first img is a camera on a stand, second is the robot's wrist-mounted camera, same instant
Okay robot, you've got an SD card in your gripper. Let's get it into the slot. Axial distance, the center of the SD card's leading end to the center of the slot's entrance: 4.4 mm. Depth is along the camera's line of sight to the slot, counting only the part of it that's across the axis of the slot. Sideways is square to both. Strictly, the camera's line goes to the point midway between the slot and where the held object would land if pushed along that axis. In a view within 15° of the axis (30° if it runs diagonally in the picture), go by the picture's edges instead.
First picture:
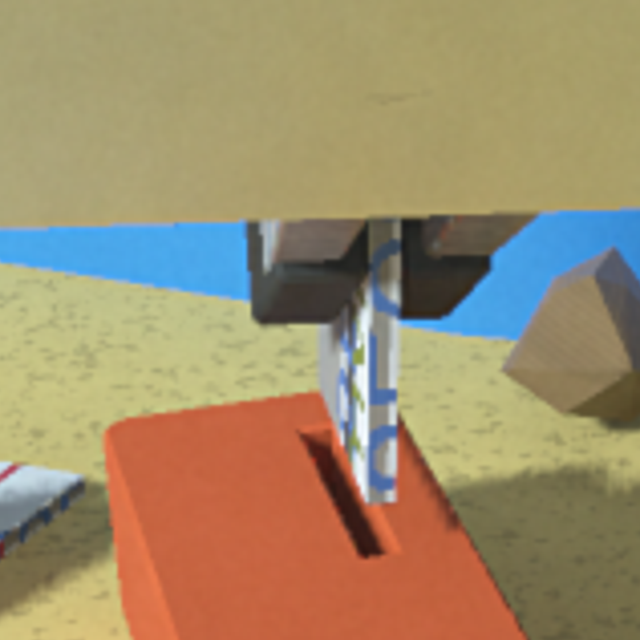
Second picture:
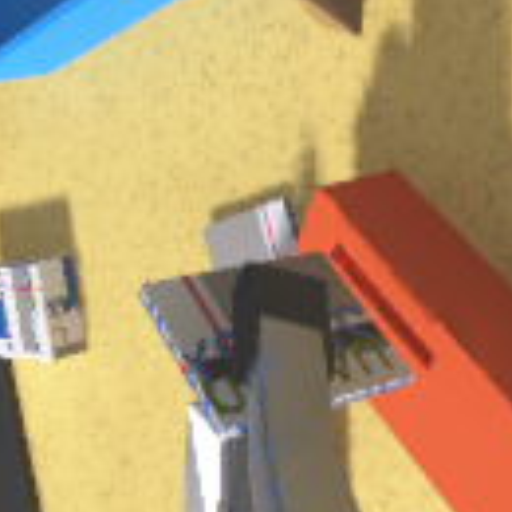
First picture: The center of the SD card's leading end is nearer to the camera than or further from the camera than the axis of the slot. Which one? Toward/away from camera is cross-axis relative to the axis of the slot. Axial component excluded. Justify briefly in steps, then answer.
The first picture: leading end at (354, 443), slot at (346, 486)
The second picture: leading end at (364, 314), slot at (378, 301)
Let g be the gap along the axis, d the offset away from the first picture's camera, and s the offset to the right in the first picture
s ≈ 0.9 mm
In the first picture it looks 3.3 mm out along the axis: 0.91 g + 0.42 d = 3.3
In the second picture it looks 1.2 mm across the axis (down is positive): -0.9 d - 0.43 s = 1.2
Solving: g = 4.4 mm, d = -1.8 mm
Answer: nearer
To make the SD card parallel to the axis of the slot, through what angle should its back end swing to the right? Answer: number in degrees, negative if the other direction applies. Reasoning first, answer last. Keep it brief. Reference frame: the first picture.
Leading end at (354, 443)
10 mm back along its center line: (356, 319)
If it were straight, that would be at (345, 320)
The difference has a component of 11.0 px to the right
At about 13.44 px/mm, that's 11.0 / 13.44 = 0.8 mm
Its back end leans asin(0.8 / 10) = 5° that way, so its leading end points to the left
Answer: -5
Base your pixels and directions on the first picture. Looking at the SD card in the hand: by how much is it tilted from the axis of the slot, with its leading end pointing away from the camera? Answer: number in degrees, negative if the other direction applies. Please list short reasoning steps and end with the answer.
Leading end at (354, 443)
10 mm back along its center line: (356, 319)
If it were straight, that would be at (345, 320)
The difference has a component of 1.4 px further from the camera
At about 4.97 px/mm, that's 1.4 / 4.97 = 0.3 mm
Its back end leans asin(0.3 / 10) = 2° that way, so its leading end points nearer to the camera
Answer: -2
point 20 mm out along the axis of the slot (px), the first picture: (328, 242)
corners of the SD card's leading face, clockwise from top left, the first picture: (318, 386), (344, 385), (395, 505), (366, 506)
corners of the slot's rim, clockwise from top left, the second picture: (333, 240), (432, 356), (427, 368), (329, 251)
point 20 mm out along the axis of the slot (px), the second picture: (268, 335)
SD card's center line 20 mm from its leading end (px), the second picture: (252, 340)
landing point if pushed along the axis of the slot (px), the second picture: (386, 307)
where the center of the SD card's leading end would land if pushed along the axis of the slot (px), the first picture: (358, 495)
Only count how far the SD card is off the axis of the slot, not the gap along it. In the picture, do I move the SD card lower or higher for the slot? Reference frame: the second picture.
Move it higher in the picture.
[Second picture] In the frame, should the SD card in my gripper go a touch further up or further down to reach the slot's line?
up
